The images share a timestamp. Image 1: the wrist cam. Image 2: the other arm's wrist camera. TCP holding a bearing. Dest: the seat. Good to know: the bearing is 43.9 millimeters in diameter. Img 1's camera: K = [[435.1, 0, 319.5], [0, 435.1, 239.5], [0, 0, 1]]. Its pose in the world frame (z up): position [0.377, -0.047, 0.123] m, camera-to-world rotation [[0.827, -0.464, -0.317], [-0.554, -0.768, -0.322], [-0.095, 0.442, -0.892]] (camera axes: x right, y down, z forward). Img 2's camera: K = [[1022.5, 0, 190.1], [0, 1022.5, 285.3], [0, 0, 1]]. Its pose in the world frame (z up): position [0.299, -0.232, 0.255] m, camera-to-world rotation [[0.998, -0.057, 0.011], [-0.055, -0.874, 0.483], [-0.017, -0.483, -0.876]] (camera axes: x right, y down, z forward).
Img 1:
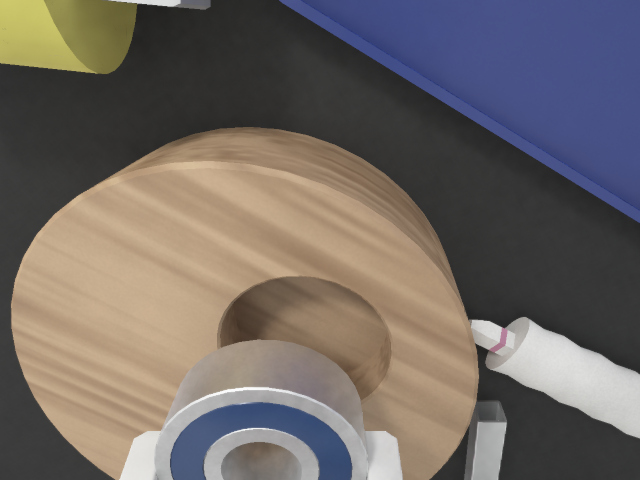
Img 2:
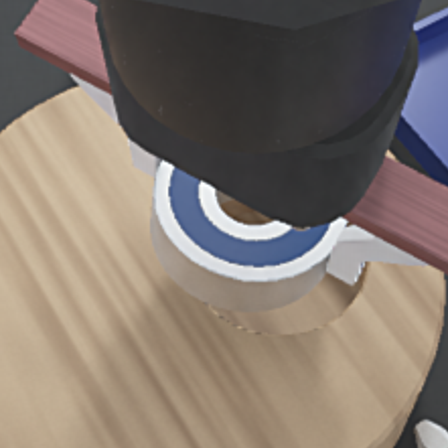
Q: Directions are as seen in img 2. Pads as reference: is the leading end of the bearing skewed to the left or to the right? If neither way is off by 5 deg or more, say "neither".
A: neither

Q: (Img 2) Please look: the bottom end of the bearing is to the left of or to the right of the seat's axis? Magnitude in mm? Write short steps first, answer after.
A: Leading end at [243, 228], seat at [277, 252]
Gap along the axis ≈ 15.2 mm
Pushed straight in, it lands at [241, 261]
Its miss has a component of 35.0 px to the left
Scale that way ≈ 4.04 px/mm
Offset = 35.0 / 4.04 = 8.7 mm
Final answer: left, 8.7 mm

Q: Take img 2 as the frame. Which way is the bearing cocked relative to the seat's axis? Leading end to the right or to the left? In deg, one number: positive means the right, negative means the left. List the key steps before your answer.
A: Leading end at [243, 228]
10 mm back along its center line: [249, 205]
If it were straight, that would be at [244, 205]
The difference has a component of 4.7 px to the right
At about 4.43 px/mm, that's 4.7 / 4.43 = 1.1 mm
Its rear end leans asin(1.1 / 10) = 6° that way, so its leading end points to the left
Final answer: -6

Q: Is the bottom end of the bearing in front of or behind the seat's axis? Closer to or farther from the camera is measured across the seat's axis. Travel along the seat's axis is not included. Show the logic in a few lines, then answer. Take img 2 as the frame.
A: Img 2: leading end at [243, 228], seat at [277, 252]
Img 1: leading end at [269, 416], seat at [304, 352]
Let g be the gap along the axis, d the offset away from img 2's camera, and s the offset to the right in img 2
s ≈ -8.7 mm
In img 2 it looks 4.7 mm out along the axis: 0.51 g + 0.86 d + 0.03 s = 4.7
In img 1 it looks 15.8 mm out along the axis: 0.66 g - 0.62 d - 0.42 s = 15.8
Solving: g = 15.3 mm, d = -3.3 mm
Final answer: in front

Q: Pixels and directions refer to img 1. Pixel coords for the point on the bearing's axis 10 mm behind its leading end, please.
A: [264, 451]

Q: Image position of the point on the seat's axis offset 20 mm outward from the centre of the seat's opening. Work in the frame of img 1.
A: [292, 414]

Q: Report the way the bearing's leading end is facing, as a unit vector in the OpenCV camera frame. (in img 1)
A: [0.00, -0.40, 0.92]

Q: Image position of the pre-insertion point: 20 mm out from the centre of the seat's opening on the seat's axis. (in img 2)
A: [282, 208]

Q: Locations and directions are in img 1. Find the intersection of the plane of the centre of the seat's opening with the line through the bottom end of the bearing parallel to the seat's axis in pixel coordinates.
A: [280, 370]

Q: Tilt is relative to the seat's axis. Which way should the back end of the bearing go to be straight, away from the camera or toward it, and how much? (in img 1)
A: Away from the camera, 4 degrees.

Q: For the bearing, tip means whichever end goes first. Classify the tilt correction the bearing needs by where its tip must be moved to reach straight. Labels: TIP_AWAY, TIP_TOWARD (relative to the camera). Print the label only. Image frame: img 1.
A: TIP_TOWARD

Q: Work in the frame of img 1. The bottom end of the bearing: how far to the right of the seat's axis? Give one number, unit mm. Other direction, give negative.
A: -5.1

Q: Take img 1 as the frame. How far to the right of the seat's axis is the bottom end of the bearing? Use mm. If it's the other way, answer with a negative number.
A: -5.1
